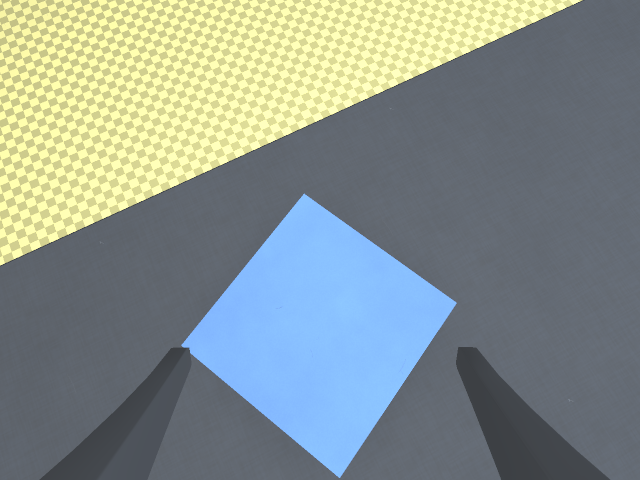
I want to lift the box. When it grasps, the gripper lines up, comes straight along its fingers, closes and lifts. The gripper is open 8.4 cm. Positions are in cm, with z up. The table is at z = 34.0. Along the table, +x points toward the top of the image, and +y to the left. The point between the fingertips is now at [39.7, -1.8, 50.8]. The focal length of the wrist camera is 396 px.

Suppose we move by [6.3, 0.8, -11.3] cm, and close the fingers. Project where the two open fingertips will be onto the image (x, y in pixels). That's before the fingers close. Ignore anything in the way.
[243, 243] and [376, 242]

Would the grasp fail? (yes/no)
yes
